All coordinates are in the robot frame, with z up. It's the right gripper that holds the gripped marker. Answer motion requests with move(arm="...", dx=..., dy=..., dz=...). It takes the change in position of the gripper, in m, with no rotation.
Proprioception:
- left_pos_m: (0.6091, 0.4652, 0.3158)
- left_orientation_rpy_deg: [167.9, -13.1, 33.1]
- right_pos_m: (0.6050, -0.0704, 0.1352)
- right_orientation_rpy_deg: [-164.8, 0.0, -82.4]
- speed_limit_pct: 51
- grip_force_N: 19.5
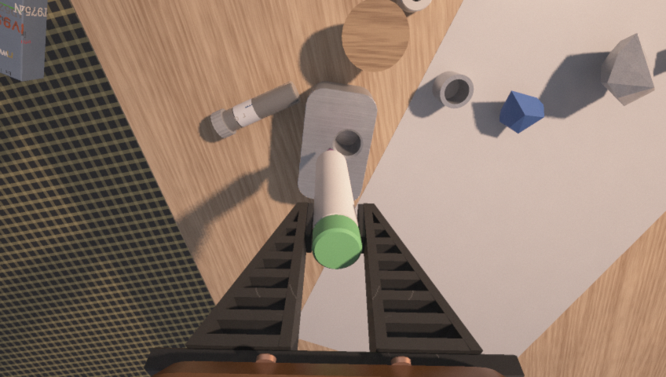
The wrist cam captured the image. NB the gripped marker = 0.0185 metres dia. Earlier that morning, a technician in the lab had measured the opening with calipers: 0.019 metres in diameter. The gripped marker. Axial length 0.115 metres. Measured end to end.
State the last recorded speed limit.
51%
